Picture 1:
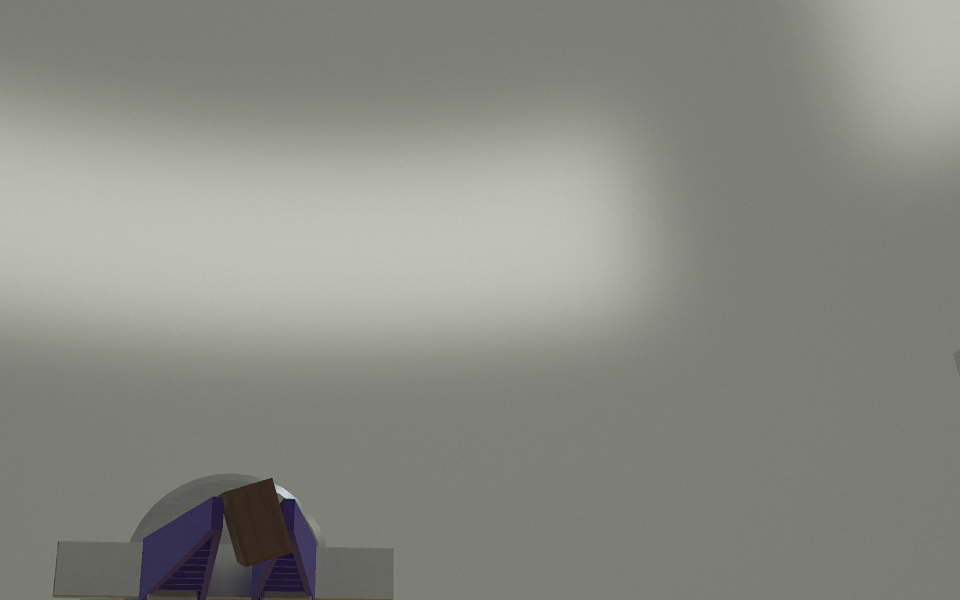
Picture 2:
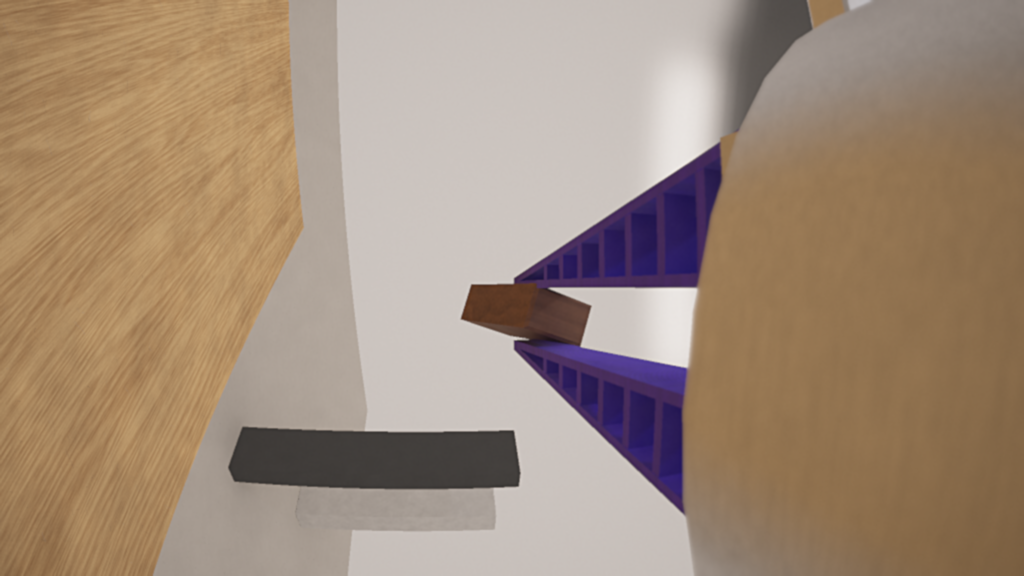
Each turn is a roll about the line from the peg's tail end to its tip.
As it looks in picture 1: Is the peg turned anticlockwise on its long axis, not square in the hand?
Yes
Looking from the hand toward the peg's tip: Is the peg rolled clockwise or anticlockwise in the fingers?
Clockwise
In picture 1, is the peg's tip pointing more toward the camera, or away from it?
Toward
